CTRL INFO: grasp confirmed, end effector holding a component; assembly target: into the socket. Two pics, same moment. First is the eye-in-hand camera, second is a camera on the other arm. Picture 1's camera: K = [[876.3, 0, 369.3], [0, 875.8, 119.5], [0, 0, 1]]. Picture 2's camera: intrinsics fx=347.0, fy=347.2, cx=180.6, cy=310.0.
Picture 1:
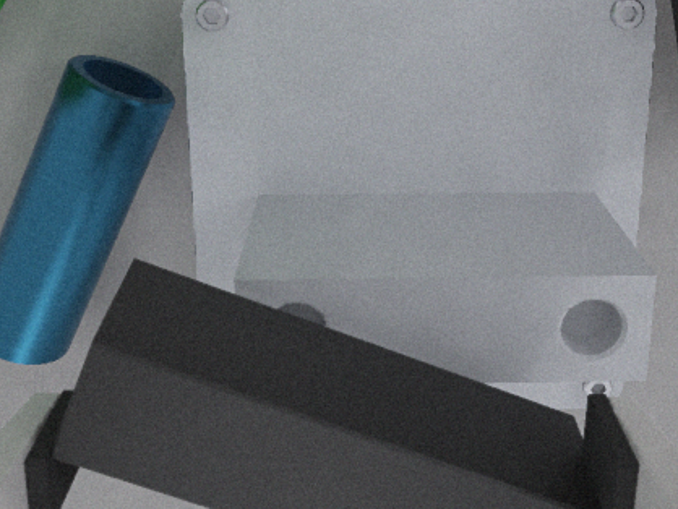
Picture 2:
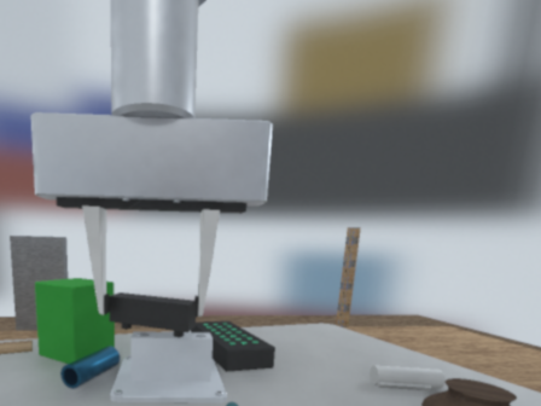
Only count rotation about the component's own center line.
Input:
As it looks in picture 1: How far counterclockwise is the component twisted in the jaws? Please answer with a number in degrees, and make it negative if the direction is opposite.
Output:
-22
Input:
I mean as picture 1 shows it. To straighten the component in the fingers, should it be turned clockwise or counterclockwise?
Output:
Counterclockwise
